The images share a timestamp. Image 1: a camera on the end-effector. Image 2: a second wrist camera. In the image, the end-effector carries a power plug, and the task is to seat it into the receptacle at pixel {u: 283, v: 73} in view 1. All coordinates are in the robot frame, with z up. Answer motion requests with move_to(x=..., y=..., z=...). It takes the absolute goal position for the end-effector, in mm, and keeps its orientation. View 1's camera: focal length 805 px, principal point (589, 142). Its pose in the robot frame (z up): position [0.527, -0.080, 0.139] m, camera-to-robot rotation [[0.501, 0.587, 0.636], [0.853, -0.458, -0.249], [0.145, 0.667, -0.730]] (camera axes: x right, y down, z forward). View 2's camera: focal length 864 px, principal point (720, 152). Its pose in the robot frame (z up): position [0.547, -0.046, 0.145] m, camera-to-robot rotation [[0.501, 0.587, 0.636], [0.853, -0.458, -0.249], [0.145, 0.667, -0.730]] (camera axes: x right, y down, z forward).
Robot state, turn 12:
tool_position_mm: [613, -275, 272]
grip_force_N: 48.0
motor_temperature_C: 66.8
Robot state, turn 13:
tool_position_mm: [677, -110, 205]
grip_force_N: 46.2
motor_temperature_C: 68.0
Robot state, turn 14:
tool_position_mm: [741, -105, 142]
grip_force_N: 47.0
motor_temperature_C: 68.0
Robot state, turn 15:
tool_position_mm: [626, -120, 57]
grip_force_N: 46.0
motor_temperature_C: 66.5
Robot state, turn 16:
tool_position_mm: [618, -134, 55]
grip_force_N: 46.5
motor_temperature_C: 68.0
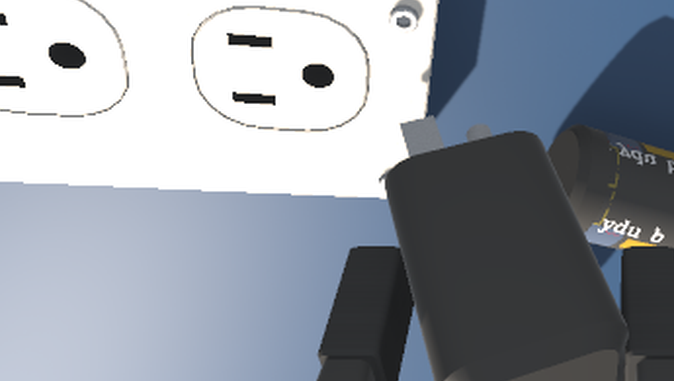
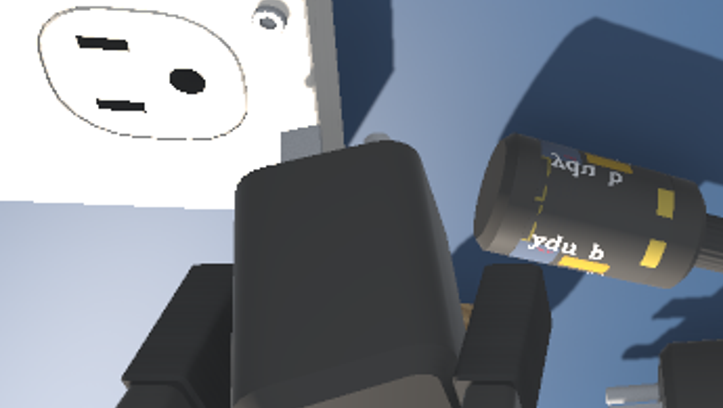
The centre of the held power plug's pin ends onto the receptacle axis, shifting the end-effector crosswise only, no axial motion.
move_to(x=590, y=-149, z=55)
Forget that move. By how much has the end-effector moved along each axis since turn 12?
[5, 141, -217]
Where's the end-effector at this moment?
[618, -134, 55]
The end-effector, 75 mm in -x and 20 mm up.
move_to(x=543, y=-134, z=75)
